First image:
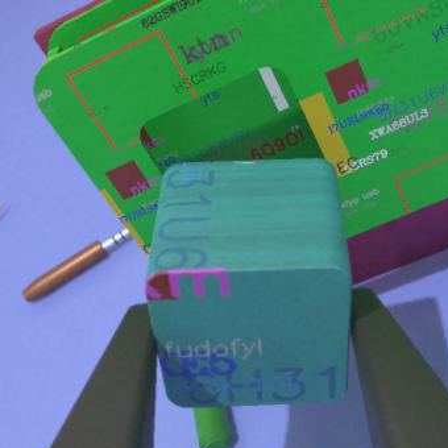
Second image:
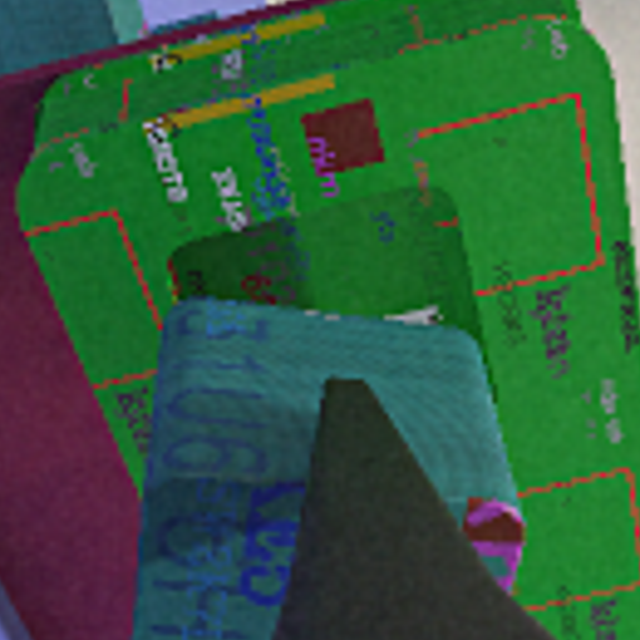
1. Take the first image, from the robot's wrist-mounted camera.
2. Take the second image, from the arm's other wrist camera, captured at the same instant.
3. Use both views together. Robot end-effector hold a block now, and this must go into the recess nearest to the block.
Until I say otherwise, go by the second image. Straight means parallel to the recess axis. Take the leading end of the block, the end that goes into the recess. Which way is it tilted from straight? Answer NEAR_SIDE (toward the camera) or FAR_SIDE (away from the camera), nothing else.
FAR_SIDE

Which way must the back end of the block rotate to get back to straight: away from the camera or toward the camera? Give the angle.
Away from the camera, 3°

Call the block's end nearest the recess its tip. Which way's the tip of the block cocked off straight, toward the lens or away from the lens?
Away

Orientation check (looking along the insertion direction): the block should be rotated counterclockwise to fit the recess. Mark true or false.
True

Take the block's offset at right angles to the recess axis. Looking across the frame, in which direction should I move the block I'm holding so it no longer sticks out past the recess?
To the right.

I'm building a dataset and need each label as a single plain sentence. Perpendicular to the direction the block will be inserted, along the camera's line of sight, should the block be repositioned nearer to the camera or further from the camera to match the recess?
It should be repositioned nearer to the camera.
